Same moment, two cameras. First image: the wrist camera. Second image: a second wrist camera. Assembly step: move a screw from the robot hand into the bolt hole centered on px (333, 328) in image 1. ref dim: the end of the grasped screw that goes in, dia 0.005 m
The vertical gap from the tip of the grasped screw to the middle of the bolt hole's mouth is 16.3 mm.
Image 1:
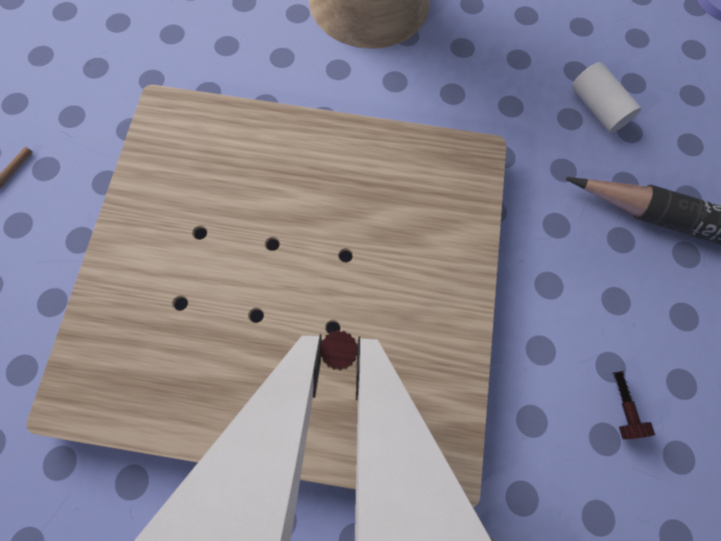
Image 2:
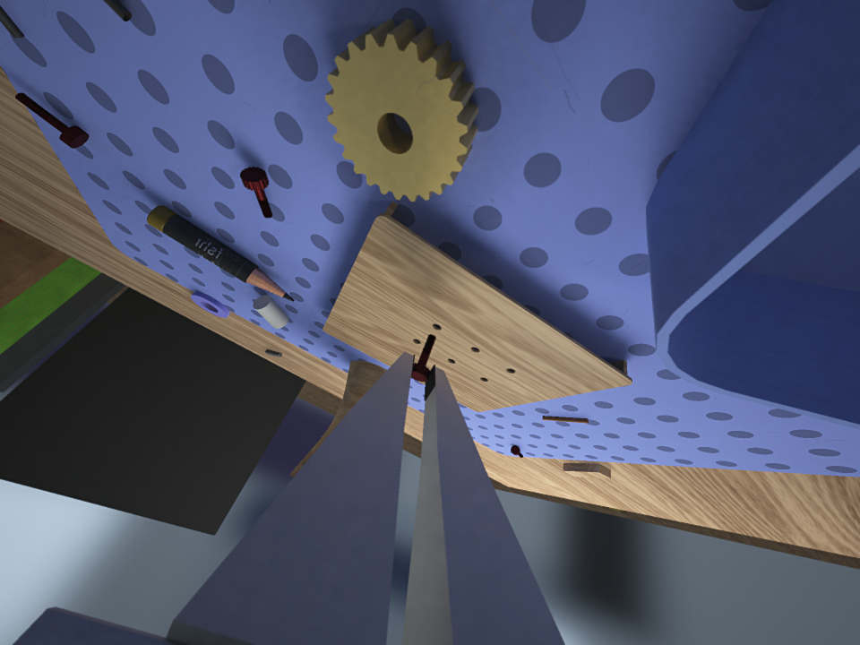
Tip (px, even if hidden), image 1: x=339, y=361
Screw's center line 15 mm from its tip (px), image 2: x=423, y=359
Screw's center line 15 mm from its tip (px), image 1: x=339, y=354
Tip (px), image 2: x=432, y=336
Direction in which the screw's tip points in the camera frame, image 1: [-0.02, 0.31, 0.95]
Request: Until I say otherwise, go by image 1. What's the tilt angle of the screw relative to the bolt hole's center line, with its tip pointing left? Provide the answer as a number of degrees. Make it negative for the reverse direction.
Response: 0
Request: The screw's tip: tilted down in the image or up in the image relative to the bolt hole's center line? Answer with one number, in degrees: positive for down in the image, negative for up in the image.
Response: 0
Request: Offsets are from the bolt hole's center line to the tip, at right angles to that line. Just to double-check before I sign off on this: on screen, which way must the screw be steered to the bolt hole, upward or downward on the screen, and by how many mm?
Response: Upward, 15.7 mm
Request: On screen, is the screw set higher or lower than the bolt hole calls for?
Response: lower
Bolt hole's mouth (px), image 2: x=436, y=327
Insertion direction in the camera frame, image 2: [0.32, -0.80, 0.52]
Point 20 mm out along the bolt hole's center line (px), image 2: x=426, y=353
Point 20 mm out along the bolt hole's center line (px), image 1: x=331, y=316
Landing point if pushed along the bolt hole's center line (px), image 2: x=440, y=314
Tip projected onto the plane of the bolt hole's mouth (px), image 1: x=340, y=367
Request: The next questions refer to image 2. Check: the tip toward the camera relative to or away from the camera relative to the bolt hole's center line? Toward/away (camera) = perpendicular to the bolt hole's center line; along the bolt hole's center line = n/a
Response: Toward
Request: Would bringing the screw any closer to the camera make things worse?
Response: Yes
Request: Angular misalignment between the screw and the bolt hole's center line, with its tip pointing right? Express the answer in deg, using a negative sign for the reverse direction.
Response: 0
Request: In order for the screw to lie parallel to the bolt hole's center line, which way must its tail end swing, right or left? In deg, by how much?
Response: 0°
